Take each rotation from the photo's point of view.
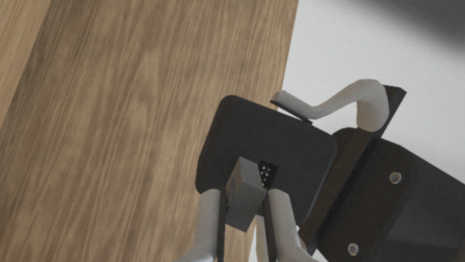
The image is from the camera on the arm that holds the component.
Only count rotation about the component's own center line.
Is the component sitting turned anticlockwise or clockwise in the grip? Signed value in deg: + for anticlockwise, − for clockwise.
-25
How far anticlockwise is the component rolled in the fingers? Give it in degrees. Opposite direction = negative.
-25
